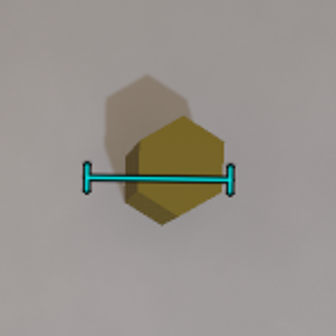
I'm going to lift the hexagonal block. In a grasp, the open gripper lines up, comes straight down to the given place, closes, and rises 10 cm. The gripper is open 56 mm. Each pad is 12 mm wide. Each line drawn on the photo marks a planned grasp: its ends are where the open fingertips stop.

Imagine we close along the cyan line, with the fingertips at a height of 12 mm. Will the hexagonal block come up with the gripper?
Yes
